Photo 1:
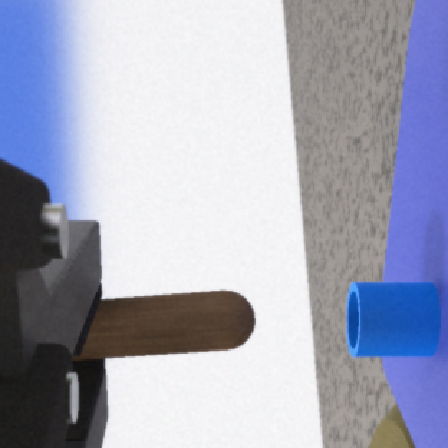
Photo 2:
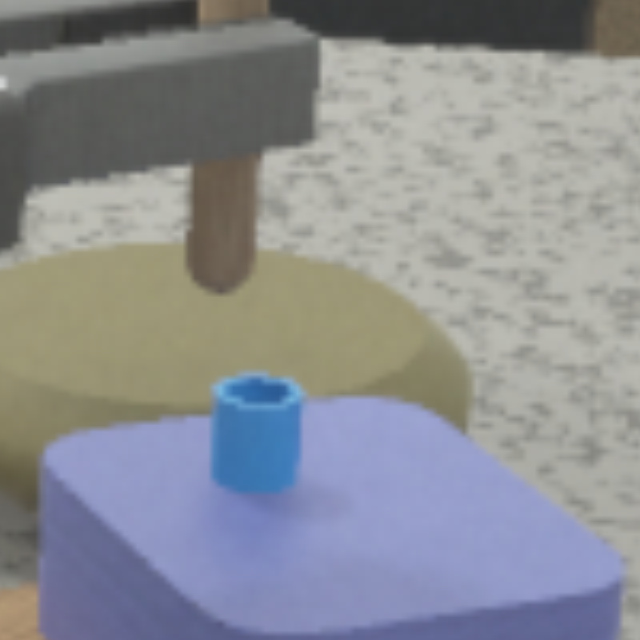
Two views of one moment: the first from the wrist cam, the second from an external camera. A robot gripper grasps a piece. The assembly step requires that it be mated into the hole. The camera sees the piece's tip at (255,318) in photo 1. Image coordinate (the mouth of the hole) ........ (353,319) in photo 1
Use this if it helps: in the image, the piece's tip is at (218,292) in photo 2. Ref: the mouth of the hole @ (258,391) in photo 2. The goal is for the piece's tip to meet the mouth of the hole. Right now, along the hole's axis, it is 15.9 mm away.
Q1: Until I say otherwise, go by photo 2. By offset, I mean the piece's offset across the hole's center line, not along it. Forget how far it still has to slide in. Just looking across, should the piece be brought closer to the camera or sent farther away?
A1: farther away
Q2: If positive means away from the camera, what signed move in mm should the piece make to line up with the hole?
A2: +7.4 mm
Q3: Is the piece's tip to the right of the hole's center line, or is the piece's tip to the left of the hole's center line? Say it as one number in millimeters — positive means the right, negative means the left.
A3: -5.8
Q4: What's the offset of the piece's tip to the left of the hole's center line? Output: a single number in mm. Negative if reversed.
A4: +5.8
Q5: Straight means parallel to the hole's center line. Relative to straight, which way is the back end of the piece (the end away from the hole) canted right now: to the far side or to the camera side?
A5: Far side
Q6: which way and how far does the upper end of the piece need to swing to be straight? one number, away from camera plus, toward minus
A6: -7°
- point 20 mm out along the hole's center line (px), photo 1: (224,319)
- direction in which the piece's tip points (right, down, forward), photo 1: [0.99, -0.07, -0.09]
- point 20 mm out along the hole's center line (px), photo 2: (266,244)
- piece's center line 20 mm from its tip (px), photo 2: (227,135)
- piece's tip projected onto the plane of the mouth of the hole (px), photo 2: (212,409)
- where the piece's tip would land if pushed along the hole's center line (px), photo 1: (365,318)
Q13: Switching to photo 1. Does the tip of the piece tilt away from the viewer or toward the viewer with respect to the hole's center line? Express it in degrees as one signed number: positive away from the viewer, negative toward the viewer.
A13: -5
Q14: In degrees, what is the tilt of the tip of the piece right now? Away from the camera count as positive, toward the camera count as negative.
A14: -5°
